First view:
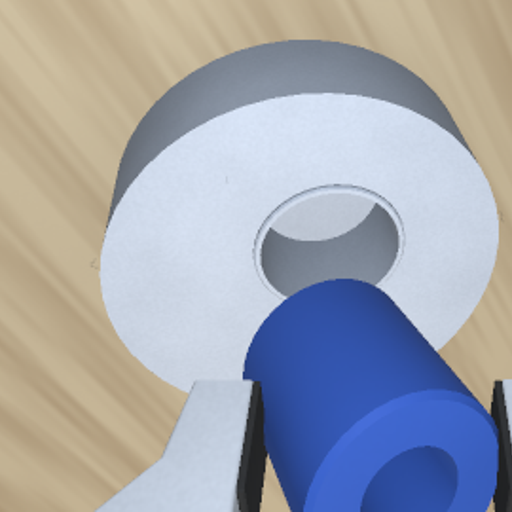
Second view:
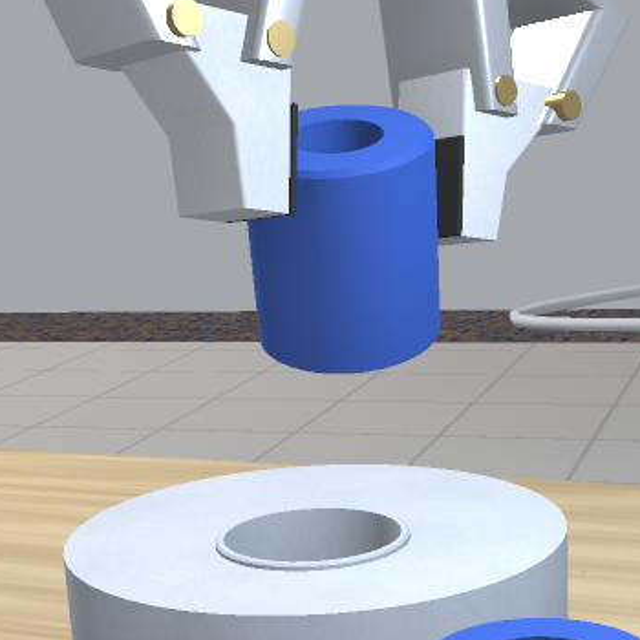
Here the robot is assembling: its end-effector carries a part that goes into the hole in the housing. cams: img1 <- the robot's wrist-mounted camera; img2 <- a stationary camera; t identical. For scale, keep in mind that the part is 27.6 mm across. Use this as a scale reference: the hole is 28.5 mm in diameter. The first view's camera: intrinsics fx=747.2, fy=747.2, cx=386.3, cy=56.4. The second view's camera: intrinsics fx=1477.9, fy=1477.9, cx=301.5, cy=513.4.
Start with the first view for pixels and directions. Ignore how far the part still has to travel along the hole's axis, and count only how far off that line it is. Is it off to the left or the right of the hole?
left
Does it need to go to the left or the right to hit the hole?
right
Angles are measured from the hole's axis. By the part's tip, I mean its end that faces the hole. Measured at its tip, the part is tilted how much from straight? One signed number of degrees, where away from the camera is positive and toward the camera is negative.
+11°
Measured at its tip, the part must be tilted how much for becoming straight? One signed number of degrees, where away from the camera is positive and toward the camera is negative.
-11°
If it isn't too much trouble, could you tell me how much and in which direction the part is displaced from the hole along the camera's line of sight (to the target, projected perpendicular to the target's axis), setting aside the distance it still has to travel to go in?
6.3 mm toward the camera
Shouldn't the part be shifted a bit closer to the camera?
No
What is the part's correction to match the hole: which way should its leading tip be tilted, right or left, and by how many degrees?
Right, 14 degrees
